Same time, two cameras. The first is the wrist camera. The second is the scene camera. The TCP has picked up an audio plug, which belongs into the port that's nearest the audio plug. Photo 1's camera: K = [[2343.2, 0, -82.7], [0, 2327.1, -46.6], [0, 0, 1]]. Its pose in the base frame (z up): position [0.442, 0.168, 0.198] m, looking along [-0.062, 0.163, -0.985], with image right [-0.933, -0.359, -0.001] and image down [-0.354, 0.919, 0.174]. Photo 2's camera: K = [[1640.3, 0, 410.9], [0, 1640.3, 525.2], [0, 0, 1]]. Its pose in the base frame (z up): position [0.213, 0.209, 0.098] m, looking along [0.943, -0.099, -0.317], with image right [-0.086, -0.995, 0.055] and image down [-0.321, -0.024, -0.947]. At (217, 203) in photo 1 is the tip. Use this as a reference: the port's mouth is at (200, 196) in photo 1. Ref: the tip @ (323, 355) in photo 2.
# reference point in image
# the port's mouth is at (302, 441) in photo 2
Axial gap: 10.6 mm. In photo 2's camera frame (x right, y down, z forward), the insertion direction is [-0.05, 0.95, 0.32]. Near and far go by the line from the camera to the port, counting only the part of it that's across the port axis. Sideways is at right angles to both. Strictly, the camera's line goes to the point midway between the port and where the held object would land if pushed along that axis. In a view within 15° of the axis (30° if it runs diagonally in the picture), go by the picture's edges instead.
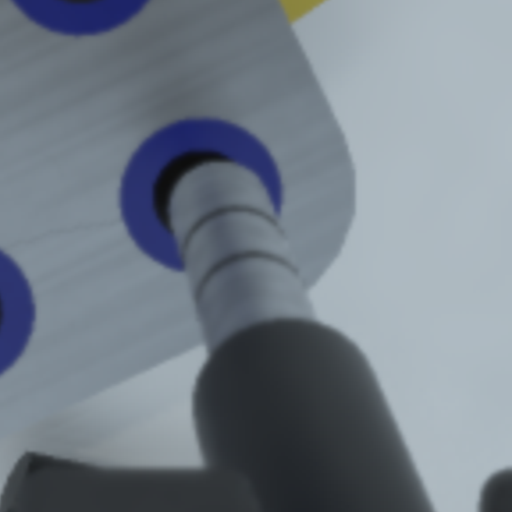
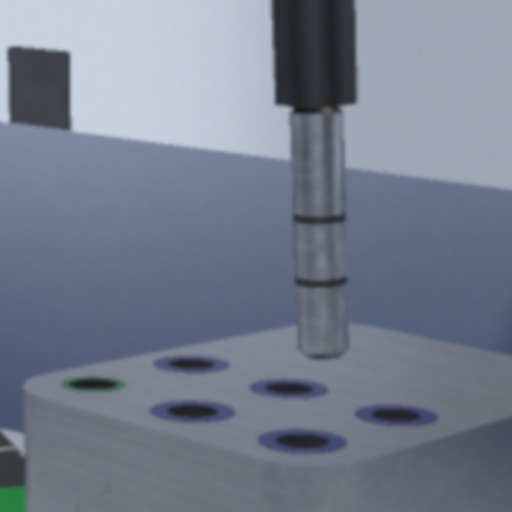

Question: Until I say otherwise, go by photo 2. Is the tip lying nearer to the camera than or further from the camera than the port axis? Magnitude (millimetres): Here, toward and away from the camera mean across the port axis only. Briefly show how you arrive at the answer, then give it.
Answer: Photo 2: tip at (323, 355), port at (302, 441)
Photo 1: tip at (217, 203), port at (200, 196)
Let g be the gap along the axis, d the offset away from photo 2's camera, and s the offset to the right in photo 2
s ≈ 2.2 mm
In photo 2 it looks 10.5 mm out along the axis: 0.96 g + 0.27 d = 10.5
In photo 1 it looks 0.9 mm out along the axis: 0.3 g - 0.7 d - 0.65 s = 0.9
Solving: g = 10.6 mm, d = 1.2 mm
Answer: 1.2 mm further
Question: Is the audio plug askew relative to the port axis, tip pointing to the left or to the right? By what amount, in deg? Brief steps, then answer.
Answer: Tip at (323, 355)
30 mm back along its center line: (316, 103)
If it were straight, that would be at (333, 103)
The difference has a component of 17.1 px to the left
At about 8.63 px/mm, that's 17.1 / 8.63 = 2.0 mm
Its tail end leans asin(2.0 / 30) = 4° that way, so its tip points to the right
Answer: 4° right
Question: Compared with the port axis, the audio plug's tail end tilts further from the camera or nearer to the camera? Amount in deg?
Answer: 1° nearer
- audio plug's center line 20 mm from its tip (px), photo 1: (259, 327)
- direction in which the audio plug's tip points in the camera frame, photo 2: [0.01, 0.94, 0.34]
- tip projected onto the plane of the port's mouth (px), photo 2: (320, 439)
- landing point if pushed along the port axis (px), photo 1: (198, 160)
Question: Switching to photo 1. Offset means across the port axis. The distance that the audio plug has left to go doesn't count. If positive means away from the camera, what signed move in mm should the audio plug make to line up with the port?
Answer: +2.4 mm
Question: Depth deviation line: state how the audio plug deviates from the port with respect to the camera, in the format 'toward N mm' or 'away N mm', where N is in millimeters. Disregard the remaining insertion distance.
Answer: toward 2.4 mm
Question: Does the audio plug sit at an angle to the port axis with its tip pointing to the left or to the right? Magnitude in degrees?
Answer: 2° right
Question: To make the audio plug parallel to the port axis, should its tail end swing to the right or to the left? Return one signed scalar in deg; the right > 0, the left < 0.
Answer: 2
